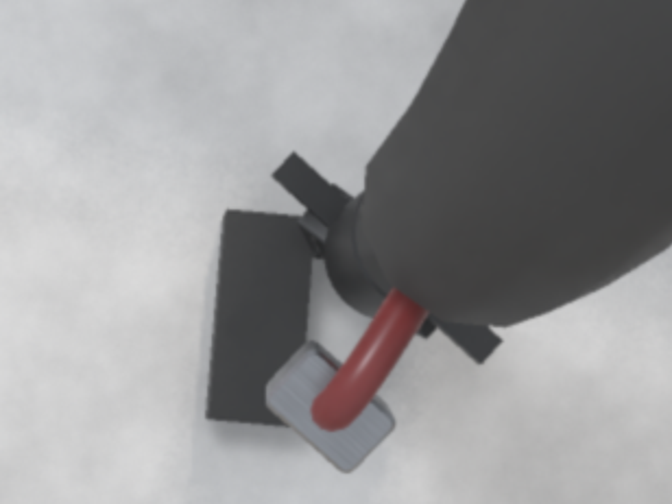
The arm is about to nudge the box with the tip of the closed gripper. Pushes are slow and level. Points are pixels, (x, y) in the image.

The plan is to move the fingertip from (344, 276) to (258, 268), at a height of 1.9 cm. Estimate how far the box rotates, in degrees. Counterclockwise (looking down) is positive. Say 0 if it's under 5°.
38
